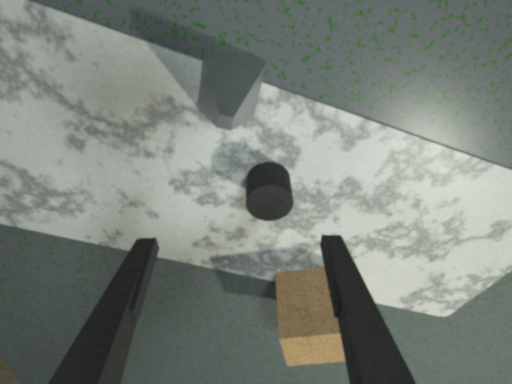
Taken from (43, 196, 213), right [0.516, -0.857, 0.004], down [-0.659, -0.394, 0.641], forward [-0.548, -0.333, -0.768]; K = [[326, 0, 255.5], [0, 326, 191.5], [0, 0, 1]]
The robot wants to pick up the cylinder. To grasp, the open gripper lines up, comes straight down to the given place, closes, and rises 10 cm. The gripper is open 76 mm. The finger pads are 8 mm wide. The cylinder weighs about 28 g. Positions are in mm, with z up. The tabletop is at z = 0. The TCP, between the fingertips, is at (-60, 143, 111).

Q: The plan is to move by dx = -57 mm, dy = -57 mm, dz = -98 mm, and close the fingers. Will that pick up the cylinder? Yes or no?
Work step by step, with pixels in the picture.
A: Open fingertips: (224, 216) and (313, 215)
Their height above the table: 14 mm
Way in: clear.
Between the pads: nothing. They close 6 mm to the side of it.
Answer: No

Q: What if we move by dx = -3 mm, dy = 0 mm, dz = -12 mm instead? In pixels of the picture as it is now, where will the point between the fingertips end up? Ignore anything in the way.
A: (236, 226)

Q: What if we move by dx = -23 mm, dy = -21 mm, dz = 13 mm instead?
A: (252, 301)
